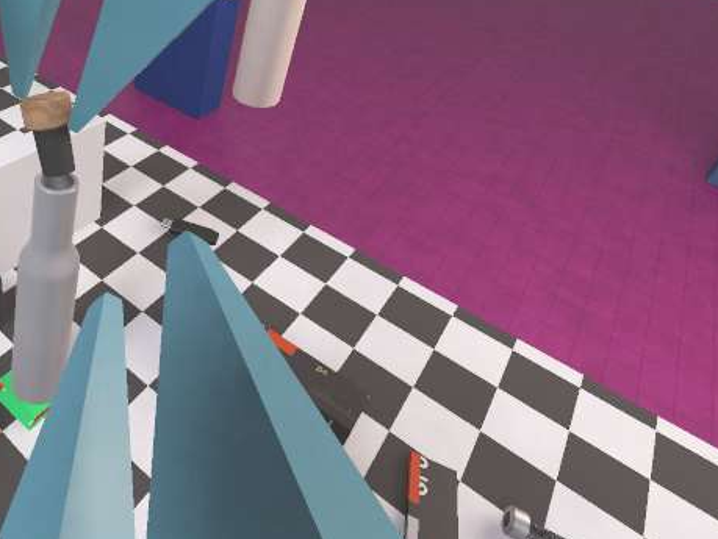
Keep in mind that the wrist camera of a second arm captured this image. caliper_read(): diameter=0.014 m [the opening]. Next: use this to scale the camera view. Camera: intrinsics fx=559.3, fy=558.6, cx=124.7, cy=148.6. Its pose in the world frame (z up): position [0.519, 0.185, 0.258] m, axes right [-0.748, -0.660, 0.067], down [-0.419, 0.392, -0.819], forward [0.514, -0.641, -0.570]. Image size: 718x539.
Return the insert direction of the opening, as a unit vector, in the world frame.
[0.00, 0.11, -0.99]
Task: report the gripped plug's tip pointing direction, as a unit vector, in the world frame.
[-0.37, 0.10, -0.92]
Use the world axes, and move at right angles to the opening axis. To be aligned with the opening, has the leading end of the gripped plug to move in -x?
No
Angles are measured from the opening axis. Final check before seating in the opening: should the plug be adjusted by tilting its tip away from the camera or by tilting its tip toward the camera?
It should be adjusted by tilting its tip 15.5° away from the camera.
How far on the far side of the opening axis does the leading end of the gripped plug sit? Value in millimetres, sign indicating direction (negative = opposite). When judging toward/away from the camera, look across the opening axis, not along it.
-5.8
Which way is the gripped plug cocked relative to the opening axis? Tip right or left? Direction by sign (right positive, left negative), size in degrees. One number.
+15.8
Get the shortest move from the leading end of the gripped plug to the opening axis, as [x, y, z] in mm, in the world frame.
[4.4, -3.8, -0.4]
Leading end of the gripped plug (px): (59, 171)
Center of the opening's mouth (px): (57, 180)
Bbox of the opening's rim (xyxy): [39, 171, 74, 190]
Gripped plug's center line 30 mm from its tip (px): (44, 96)
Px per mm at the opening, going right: 2.5
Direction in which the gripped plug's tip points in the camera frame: [0.15, 0.95, 0.27]
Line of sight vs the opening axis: 56.2°
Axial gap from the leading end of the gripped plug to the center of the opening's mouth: 8.2 mm
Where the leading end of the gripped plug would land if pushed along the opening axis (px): (57, 188)
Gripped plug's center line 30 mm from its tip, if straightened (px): (65, 102)
